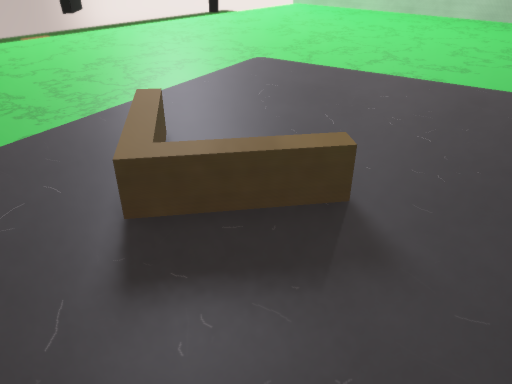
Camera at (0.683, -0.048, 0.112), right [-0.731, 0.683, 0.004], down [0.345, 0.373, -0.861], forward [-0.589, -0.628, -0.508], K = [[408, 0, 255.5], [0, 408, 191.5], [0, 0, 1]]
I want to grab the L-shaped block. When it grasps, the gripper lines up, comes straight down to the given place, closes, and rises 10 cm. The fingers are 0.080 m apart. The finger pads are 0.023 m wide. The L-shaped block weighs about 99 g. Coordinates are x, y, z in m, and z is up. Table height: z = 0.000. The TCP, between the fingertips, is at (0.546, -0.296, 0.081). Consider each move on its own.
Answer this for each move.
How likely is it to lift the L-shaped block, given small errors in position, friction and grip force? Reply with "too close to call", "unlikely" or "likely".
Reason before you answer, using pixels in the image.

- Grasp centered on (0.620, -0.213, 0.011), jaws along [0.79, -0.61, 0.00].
Open fingertips: (25, 203) and (199, 195)
Their height above the table: 0.011 m
Way in: a finger hits the L-shaped block at (197, 147).
Answer: unlikely

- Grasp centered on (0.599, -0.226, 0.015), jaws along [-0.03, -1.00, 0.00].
Open fingertips: (105, 145) and (179, 200)
Their height above the table: 0.015 m
Way in: clear.
The fingers overlap it by 0.017 m from their tips.
They meet a corner or a slope.
That's too steep for friction to hold.
Answer: unlikely

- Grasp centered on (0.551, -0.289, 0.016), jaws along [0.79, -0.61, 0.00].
Open fingertips: (95, 117) and (214, 113)
Their height above the table: 0.016 m
Way in: clear.
The fingers overlap it by 0.016 m from their tips.
Width at the pads: 0.016 m
Once gripped, the pads press on it head-on.
Weight: about 99 g
Center of mass: (193, 156), 0.074 m horizontally from the middle of where it's gripped
The pads can hold that.
Answer: likely

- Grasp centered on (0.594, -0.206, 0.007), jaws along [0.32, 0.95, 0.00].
Open fingertips: (152, 161) and (191, 237)
Their height above the table: 0.007 m
Way in: a finger hits the L-shaped block at (124, 124).
Answer: unlikely

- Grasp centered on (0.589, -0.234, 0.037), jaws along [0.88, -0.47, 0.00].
Open fingertips: (58, 127) and (218, 113)
Their height above the table: 0.037 m
Way in: clear.
Between the pads: nothing. They close 0.005 m short of it.
Answer: unlikely

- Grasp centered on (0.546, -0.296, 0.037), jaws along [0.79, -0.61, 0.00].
Open fingertips: (92, 82) and (212, 80)
Their height above the table: 0.037 m
Way in: clear.
Between the pads: nothing. They close 0.004 m short of it.
Answer: unlikely
